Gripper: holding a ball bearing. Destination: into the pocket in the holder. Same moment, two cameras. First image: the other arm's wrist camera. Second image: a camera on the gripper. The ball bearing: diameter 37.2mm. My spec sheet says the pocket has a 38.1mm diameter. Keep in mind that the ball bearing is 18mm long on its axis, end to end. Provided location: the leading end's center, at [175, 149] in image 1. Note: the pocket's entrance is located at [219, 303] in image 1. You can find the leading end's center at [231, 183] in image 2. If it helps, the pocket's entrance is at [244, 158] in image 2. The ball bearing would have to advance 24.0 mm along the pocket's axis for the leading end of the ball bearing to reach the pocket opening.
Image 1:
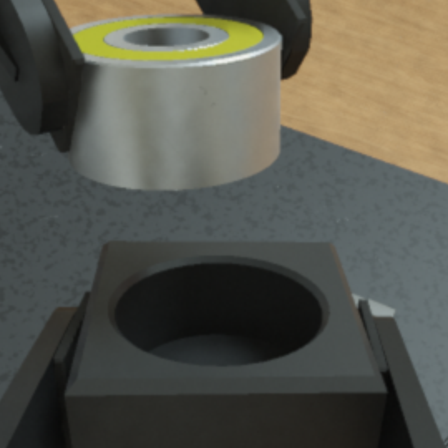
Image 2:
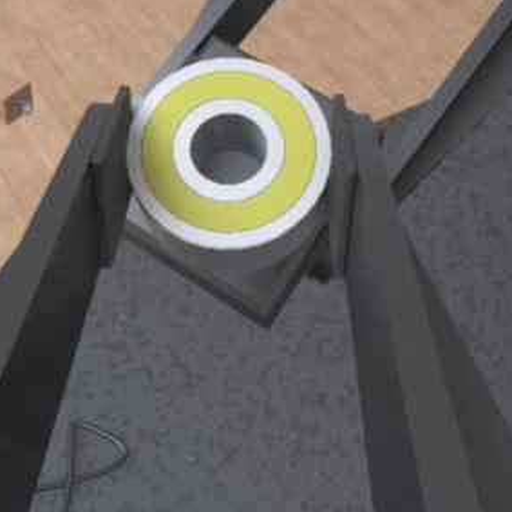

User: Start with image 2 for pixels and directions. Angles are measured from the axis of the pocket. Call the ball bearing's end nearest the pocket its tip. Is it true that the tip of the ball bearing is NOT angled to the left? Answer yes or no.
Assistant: no
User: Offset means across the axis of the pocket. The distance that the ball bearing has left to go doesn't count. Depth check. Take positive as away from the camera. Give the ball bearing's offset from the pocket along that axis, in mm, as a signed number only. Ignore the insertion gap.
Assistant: -14.7
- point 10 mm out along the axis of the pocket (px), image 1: [219, 253]
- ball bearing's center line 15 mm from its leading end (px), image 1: [168, 59]
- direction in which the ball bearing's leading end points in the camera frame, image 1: [0.01, 0.80, 0.60]
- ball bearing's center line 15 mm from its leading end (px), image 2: [229, 155]
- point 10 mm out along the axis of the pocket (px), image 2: [241, 141]
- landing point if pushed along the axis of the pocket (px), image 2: [240, 219]
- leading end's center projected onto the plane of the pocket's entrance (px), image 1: [179, 270]
